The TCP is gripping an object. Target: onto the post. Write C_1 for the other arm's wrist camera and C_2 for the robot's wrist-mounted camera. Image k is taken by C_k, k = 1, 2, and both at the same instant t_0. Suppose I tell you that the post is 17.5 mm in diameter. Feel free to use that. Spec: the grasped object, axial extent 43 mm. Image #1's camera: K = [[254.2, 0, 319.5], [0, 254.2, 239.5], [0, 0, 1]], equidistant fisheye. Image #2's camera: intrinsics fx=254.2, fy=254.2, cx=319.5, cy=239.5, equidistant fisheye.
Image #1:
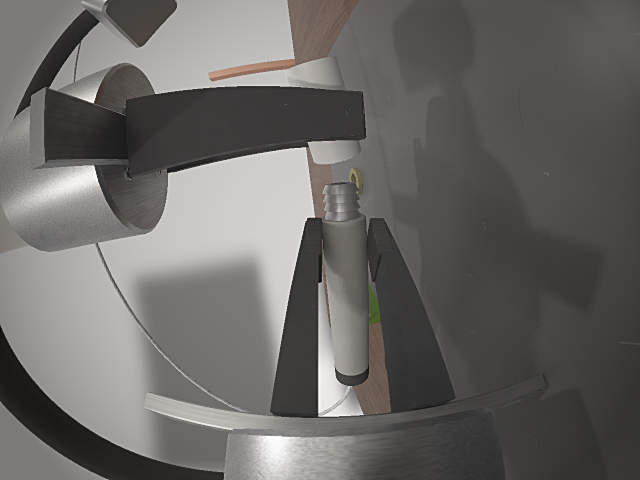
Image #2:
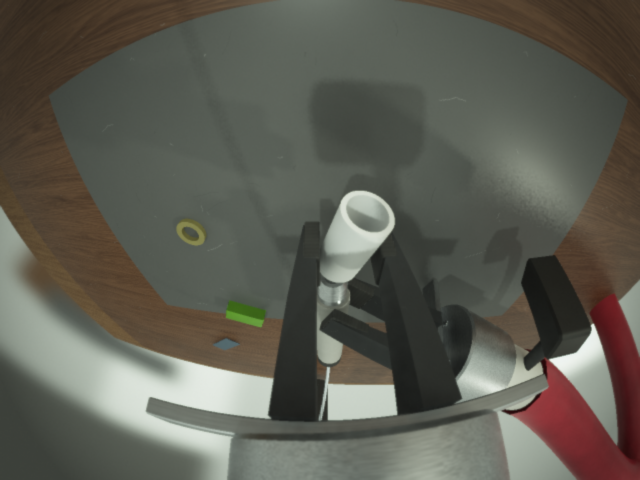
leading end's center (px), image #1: (337, 155)
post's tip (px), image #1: (340, 183)
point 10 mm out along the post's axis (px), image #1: (338, 162)
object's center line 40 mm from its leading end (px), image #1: (312, 70)
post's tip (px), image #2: (332, 277)
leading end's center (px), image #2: (337, 262)
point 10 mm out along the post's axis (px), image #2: (333, 266)
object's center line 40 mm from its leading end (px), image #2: (365, 217)
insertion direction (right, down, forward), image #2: [0.01, 0.73, 0.68]
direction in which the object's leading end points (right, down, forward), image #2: [-0.22, 0.52, 0.83]
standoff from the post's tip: 13 mm
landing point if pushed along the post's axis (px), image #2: (336, 278)
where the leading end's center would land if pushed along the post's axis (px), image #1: (340, 183)

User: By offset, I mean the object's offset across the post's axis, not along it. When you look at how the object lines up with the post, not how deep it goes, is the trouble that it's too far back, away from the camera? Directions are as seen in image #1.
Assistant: No

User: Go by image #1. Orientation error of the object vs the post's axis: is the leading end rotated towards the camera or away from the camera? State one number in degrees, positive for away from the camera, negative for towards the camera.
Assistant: 18

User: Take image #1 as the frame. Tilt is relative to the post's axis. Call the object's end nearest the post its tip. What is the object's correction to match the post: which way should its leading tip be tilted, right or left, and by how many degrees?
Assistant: Left, 9 degrees

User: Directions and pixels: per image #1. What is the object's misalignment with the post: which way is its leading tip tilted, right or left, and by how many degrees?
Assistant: Right, 9 degrees

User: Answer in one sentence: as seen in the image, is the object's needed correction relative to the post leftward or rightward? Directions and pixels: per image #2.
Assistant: Its needed correction is leftward.

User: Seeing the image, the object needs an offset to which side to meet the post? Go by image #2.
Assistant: The left
